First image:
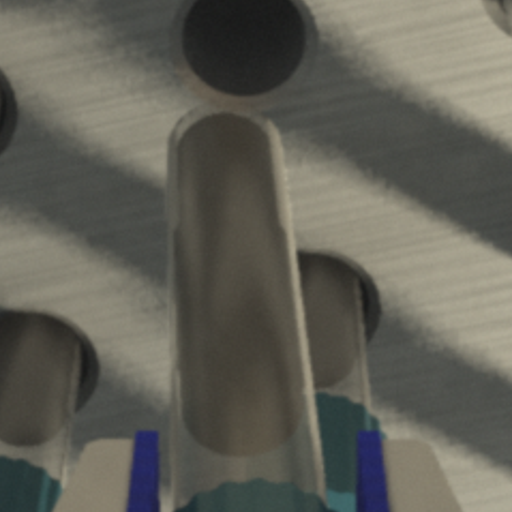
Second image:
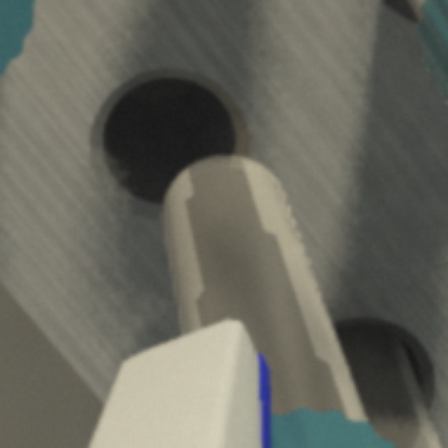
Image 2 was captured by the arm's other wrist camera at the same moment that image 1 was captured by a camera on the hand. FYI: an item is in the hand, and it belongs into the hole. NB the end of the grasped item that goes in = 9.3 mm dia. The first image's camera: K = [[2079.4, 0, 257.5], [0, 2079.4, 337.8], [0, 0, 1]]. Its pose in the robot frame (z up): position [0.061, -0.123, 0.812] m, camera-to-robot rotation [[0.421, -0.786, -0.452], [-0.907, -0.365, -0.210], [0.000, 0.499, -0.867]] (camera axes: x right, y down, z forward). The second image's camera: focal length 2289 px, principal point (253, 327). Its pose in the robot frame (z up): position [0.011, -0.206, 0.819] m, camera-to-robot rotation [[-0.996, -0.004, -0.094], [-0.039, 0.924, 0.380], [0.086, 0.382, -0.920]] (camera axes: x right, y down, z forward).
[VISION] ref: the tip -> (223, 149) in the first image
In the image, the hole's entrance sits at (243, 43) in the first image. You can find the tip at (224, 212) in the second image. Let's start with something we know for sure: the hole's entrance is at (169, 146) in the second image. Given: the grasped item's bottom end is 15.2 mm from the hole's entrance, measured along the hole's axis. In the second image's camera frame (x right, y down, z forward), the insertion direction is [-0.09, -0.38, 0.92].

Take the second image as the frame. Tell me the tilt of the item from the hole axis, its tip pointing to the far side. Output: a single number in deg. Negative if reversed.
+3
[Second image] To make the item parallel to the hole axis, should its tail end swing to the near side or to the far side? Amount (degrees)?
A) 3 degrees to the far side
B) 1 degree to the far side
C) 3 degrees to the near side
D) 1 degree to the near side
A
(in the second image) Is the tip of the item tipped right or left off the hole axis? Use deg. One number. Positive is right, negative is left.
-1
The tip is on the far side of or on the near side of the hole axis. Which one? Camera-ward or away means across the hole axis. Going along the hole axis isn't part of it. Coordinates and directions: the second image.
far side
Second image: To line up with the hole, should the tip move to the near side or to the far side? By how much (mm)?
0.8 mm to the near side
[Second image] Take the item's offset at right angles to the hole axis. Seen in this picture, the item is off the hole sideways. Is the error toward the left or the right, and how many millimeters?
Toward the right, 3.1 mm
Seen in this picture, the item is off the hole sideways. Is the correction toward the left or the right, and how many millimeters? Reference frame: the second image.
Toward the left, 3.1 mm
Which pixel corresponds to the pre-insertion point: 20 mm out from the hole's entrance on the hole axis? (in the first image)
(242, 141)
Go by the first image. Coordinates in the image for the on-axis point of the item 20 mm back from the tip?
(232, 272)
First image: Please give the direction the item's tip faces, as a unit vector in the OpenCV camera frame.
[-0.05, -0.52, 0.85]
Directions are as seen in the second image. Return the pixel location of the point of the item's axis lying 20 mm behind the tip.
(247, 300)
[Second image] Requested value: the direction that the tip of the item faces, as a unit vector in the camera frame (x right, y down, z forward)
[-0.09, -0.33, 0.94]
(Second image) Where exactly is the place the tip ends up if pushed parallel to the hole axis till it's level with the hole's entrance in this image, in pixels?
(210, 148)
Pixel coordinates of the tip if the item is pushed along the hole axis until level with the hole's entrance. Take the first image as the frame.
(226, 74)
